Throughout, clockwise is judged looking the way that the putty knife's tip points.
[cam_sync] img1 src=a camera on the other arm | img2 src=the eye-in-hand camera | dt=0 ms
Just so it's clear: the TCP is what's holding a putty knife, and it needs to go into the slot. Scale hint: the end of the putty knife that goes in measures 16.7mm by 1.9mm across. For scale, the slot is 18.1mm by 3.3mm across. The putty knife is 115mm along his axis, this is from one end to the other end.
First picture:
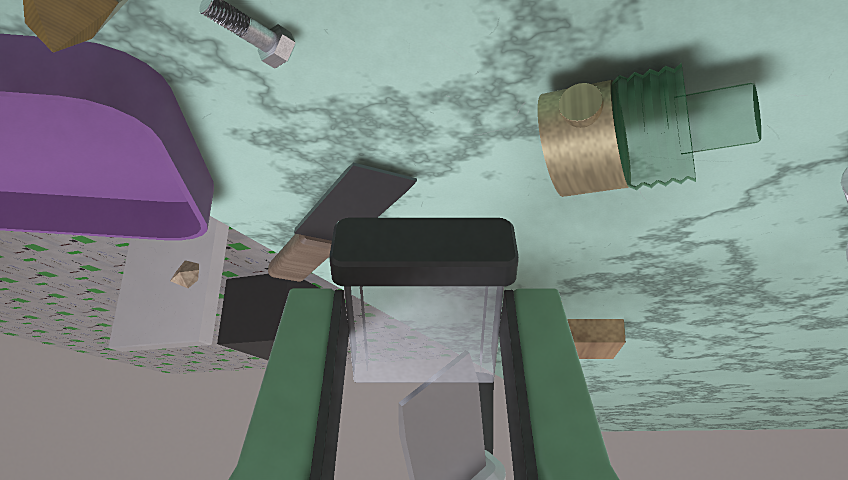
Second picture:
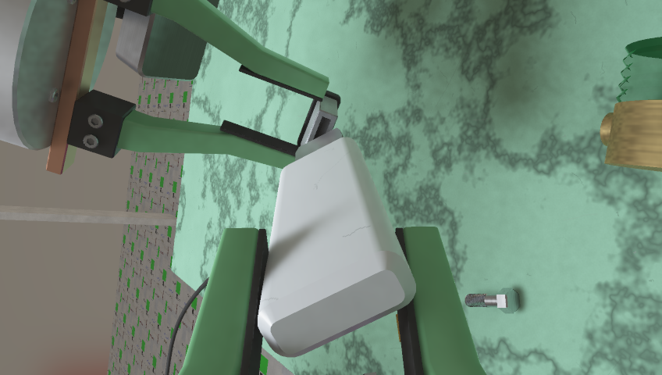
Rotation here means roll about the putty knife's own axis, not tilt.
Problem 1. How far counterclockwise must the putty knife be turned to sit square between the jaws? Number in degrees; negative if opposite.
-27
